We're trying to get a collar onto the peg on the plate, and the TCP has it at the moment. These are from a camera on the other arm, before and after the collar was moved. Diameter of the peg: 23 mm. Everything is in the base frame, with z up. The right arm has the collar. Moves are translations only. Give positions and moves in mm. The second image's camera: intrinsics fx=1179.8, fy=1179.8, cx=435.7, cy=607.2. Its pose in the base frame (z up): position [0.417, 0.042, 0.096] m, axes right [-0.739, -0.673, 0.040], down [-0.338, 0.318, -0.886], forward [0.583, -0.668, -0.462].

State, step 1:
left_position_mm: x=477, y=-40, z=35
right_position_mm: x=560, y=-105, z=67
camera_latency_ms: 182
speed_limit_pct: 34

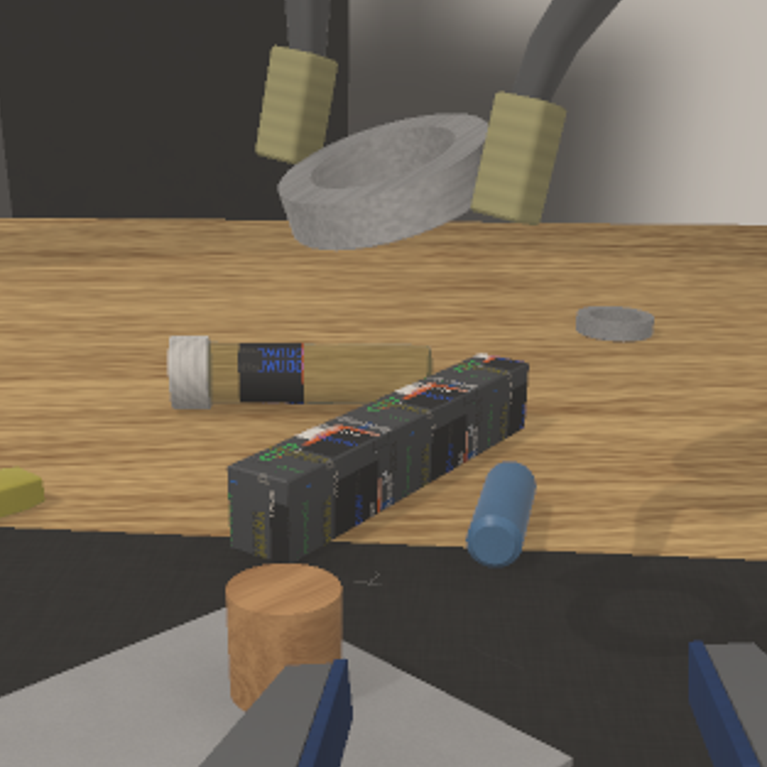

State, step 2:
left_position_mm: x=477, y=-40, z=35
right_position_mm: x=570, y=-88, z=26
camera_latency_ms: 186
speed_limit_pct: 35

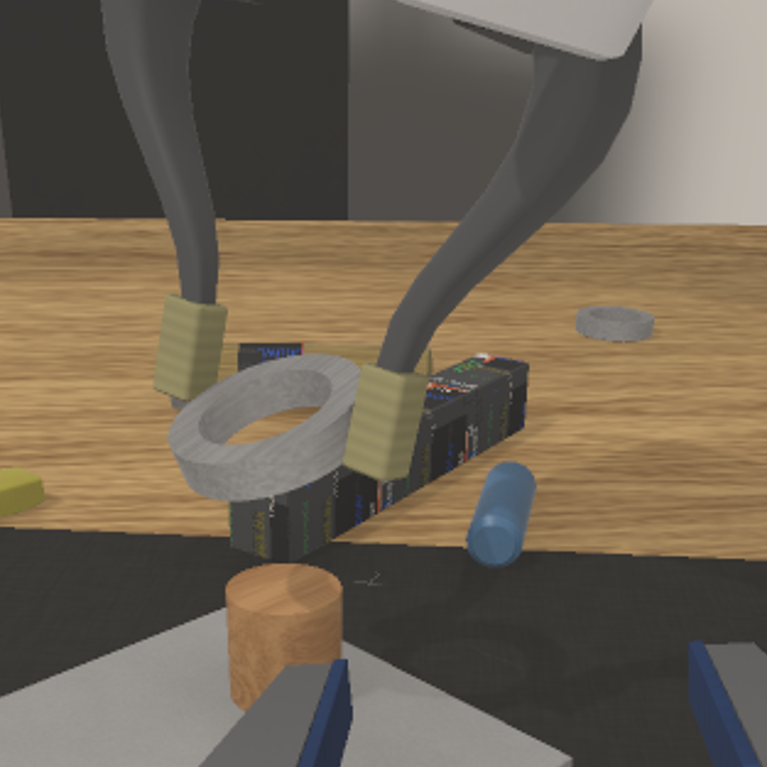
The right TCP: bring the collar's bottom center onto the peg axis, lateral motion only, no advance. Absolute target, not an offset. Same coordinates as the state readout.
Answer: x=578, y=-95, z=26
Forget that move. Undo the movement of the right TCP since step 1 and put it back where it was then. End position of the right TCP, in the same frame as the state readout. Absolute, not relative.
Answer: x=560, y=-105, z=67
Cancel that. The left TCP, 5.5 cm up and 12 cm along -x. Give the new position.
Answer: x=357, y=-40, z=90
